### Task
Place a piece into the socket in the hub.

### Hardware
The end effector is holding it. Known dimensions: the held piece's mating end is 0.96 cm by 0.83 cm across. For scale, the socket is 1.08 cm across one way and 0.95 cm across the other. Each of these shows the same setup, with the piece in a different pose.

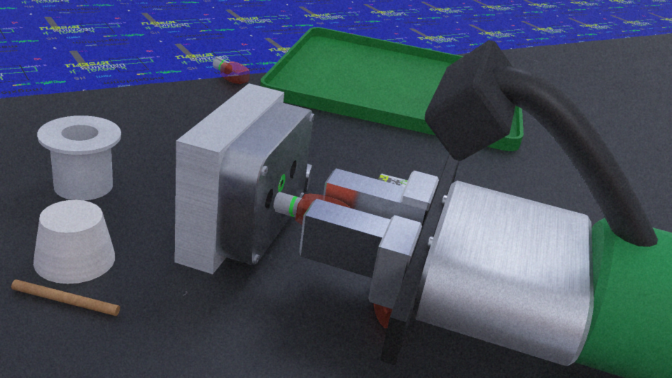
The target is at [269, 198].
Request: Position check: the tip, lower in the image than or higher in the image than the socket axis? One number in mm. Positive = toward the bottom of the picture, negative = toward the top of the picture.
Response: -0.2
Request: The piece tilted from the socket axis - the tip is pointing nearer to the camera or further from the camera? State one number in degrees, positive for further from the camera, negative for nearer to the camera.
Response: +0.1
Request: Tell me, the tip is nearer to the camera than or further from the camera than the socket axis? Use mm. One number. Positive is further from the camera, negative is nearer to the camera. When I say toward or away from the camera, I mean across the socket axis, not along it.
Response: -0.1
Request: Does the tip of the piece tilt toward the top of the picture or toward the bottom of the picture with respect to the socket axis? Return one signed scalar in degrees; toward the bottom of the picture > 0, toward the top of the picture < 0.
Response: -0.1

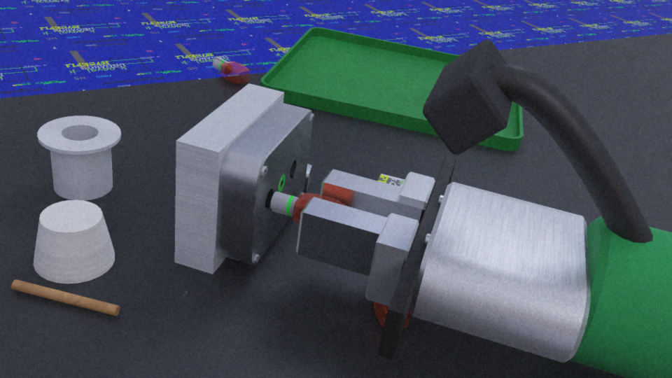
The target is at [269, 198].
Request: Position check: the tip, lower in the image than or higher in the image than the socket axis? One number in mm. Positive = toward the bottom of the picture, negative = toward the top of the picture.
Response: 0.0
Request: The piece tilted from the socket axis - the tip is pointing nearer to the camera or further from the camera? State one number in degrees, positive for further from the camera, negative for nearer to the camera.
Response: 0.0
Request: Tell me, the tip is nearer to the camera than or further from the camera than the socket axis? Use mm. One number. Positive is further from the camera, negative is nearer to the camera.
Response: 0.0
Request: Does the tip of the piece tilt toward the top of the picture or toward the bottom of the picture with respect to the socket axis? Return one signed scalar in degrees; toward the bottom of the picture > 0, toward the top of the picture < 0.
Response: 0.0

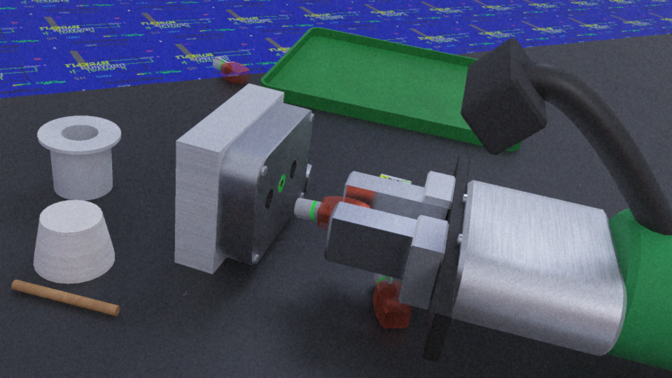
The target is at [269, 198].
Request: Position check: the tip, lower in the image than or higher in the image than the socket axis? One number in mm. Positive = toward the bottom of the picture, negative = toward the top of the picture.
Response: 0.0
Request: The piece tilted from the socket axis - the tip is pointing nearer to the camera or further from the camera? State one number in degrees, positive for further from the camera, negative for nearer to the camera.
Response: +2.6
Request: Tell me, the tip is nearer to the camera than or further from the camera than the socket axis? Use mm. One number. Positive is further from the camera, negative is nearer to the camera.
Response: +0.1
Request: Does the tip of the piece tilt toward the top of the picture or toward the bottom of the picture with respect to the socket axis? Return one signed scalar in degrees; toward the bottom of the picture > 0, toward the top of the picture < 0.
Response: +4.4

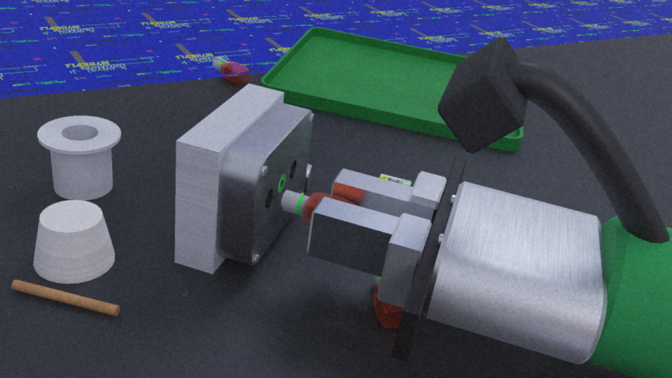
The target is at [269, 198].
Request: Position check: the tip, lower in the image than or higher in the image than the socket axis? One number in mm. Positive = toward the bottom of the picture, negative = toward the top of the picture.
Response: -2.0
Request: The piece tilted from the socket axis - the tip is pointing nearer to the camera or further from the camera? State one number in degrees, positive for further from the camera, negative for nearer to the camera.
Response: +2.7
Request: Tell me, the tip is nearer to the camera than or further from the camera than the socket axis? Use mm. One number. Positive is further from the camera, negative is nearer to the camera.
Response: -1.6
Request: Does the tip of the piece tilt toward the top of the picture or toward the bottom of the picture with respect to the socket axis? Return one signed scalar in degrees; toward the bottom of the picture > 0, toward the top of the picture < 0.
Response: -1.7

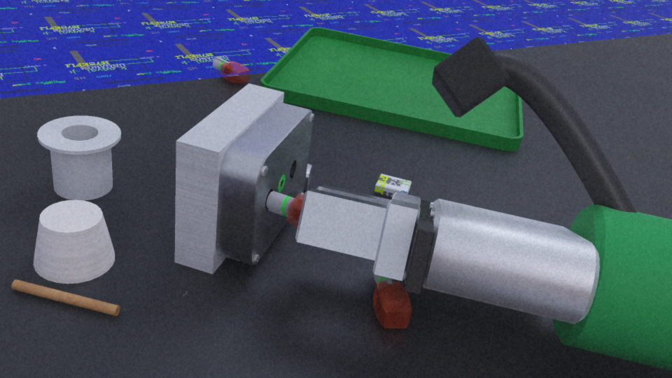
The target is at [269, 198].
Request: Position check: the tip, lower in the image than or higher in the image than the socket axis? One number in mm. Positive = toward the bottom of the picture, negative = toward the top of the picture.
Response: +0.2
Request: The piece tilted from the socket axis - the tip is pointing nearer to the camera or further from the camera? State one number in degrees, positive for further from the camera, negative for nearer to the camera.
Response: +4.4
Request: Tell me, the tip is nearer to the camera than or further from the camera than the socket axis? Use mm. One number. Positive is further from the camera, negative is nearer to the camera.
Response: +0.3
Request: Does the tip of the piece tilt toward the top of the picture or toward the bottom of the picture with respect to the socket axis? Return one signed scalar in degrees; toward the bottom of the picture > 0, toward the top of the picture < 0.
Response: -2.9

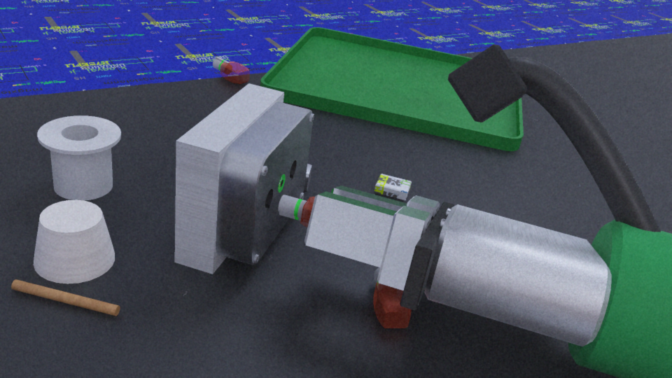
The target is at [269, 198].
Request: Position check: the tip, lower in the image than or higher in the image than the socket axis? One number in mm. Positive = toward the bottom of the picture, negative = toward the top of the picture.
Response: +0.5
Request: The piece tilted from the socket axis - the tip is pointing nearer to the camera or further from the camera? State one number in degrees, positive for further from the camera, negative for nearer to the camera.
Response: -0.9
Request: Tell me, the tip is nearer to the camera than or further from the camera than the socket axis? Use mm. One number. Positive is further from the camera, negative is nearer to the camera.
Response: -1.7
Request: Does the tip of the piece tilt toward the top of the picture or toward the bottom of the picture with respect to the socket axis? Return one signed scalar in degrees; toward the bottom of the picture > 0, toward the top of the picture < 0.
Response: +0.2

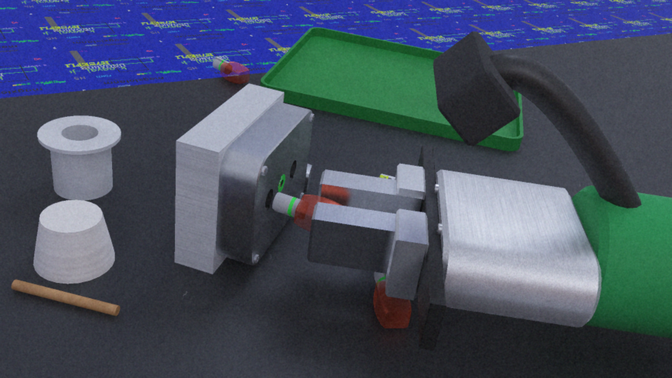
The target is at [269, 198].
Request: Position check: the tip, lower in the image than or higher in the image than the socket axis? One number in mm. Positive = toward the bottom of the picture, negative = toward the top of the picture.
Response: 0.0
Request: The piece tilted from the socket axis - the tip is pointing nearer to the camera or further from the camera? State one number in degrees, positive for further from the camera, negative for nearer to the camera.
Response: -1.9
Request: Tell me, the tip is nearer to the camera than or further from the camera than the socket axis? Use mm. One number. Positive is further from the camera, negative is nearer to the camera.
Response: 0.0
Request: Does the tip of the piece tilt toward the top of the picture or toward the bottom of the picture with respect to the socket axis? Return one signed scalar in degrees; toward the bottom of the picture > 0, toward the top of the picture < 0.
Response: -2.8

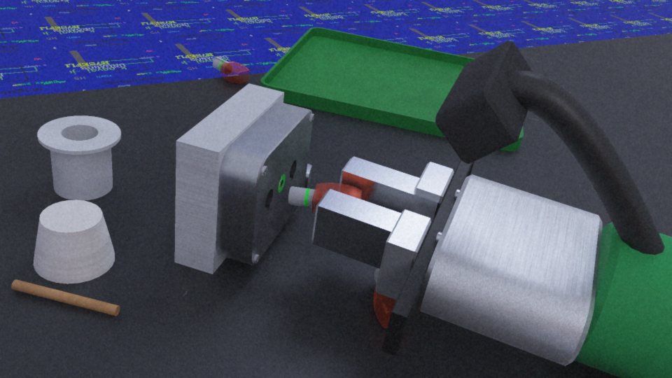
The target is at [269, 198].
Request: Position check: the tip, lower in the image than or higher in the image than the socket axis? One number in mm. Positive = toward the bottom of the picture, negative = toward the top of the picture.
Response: -4.3
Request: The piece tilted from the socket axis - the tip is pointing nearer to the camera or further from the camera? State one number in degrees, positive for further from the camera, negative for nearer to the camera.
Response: -4.6
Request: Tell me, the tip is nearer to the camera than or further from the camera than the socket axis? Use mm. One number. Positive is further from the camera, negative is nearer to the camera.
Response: +6.5
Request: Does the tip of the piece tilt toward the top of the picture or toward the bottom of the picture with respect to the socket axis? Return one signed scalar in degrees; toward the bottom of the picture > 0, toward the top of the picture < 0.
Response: +7.9
